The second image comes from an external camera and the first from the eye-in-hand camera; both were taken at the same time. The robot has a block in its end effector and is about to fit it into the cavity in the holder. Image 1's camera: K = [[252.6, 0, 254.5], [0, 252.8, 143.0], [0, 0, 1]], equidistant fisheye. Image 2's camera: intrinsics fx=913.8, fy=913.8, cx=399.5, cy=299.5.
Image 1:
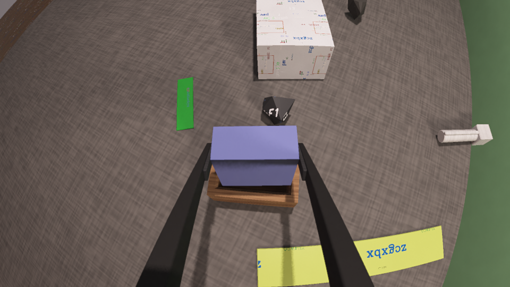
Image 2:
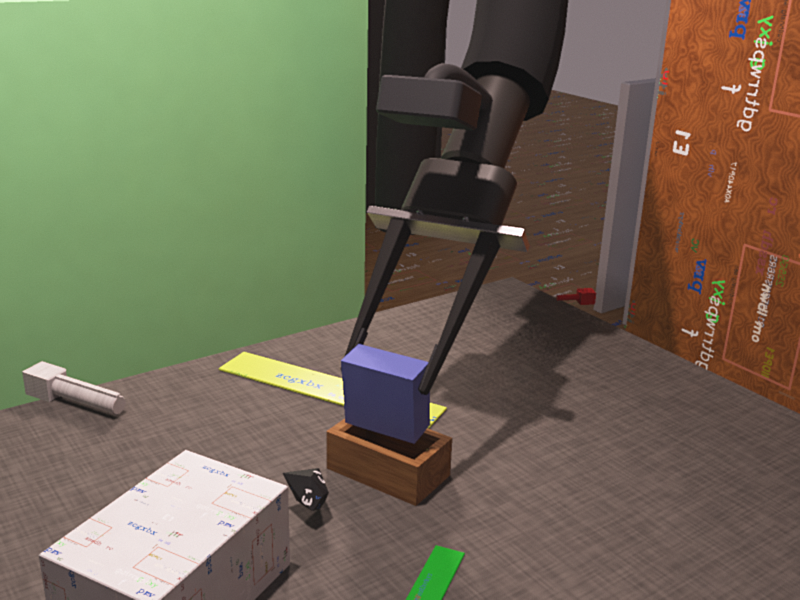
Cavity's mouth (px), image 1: (254, 172)
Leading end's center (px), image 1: (256, 171)
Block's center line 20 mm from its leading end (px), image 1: (255, 161)
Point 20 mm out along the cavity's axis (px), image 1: (253, 165)
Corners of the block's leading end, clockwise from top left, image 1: (223, 158), (289, 157), (290, 185), (222, 185)
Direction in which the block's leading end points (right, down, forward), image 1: [0.03, 0.46, 0.89]
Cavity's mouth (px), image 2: (389, 434)
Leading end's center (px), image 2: (387, 423)
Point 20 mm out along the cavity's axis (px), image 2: (389, 407)
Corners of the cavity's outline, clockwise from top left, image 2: (342, 429), (366, 413), (436, 439), (413, 457)
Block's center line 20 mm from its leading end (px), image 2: (386, 398)
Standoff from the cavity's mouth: 6.9 mm
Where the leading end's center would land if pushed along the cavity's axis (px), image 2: (387, 433)
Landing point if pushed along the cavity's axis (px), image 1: (256, 174)
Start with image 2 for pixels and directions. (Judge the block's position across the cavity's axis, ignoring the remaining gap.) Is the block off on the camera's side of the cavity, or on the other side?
the other side
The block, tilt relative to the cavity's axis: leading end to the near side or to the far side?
Far side
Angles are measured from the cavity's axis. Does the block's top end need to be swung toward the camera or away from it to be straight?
The top end needs to be swung away from the camera.
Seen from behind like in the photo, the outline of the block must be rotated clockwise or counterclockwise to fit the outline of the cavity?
clockwise
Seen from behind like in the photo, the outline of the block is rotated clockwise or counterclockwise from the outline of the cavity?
counterclockwise
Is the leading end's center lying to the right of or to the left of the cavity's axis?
Left
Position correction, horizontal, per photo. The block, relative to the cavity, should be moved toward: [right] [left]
Right
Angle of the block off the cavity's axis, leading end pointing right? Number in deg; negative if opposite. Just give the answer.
3
